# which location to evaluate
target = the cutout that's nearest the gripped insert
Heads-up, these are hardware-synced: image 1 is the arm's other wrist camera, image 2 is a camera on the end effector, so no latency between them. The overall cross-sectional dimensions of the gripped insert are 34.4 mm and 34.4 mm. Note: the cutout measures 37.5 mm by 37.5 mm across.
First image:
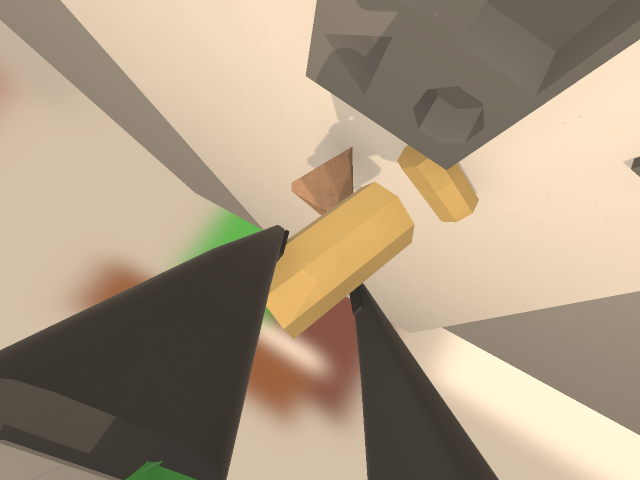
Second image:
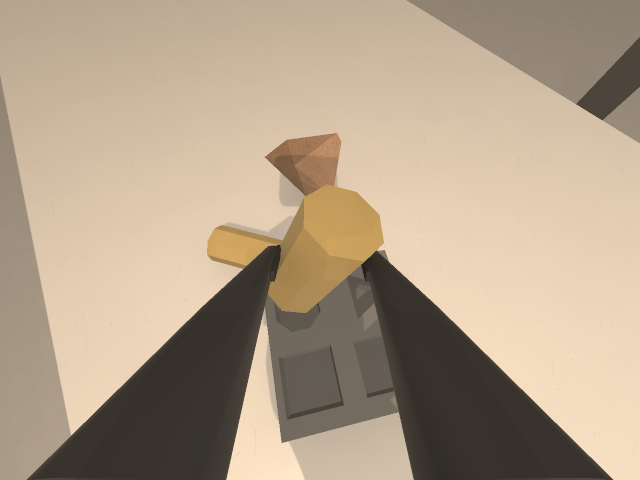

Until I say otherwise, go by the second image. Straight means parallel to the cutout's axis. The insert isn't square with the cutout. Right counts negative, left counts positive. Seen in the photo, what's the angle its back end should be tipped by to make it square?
21°

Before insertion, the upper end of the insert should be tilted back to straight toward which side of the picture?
Left

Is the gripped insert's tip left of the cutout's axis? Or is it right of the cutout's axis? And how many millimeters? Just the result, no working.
Right, 4.5 mm

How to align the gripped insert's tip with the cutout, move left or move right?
Left

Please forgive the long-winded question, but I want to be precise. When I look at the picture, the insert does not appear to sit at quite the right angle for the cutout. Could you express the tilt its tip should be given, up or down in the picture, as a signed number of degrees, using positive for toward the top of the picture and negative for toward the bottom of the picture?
+5°

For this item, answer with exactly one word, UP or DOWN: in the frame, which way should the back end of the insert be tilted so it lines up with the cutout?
DOWN

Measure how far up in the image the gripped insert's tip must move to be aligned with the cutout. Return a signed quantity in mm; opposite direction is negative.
+1.7

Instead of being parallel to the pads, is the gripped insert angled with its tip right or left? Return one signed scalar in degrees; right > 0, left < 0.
-21

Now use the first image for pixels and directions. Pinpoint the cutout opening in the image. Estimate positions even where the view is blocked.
x=447, y=117

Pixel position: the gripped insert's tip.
x=385, y=214

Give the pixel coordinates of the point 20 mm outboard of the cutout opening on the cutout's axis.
x=432, y=144

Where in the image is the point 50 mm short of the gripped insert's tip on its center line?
x=305, y=275

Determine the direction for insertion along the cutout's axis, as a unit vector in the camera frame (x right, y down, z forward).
[0.51, -0.83, 0.23]

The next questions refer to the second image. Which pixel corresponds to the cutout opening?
x=297, y=307

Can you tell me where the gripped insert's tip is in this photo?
x=295, y=284

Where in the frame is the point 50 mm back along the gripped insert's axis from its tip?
x=325, y=244

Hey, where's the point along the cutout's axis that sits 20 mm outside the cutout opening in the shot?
x=295, y=301

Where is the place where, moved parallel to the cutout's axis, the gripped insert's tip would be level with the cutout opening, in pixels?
x=302, y=309

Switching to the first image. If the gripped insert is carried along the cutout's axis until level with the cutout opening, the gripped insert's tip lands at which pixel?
x=444, y=110
